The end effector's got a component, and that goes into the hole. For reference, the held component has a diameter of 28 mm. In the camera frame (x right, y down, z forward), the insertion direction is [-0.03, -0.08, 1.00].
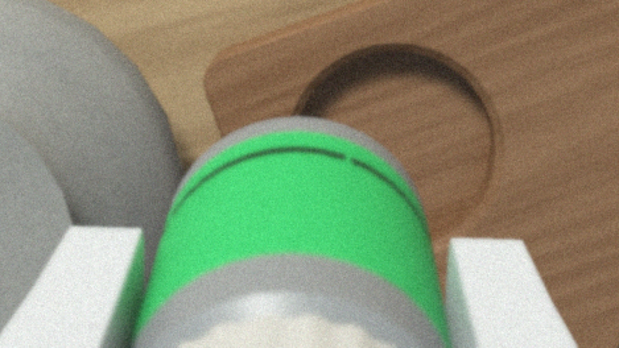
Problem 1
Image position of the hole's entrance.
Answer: (394, 152)

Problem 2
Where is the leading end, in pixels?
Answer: (298, 233)

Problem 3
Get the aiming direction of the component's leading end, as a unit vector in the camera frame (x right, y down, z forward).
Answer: [-0.02, -0.24, 0.97]

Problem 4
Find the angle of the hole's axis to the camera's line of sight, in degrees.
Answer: 12°

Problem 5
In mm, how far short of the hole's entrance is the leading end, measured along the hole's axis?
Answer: Hard to tell when looking along the axis: probably 41 to 60 mm. A look from the side would settle it.

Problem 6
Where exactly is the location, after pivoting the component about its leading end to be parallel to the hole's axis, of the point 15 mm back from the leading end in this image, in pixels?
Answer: (296, 273)

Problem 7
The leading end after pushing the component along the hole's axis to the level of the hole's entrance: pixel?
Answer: (301, 148)

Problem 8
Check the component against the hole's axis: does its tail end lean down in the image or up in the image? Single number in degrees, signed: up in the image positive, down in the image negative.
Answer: -9

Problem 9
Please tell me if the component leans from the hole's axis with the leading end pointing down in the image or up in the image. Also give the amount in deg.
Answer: Up, 9°

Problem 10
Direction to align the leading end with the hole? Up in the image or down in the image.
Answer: Down

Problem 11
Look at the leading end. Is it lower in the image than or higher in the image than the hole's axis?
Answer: Higher

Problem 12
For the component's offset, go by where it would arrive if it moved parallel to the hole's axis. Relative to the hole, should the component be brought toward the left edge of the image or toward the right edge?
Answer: It should be brought toward the right edge.
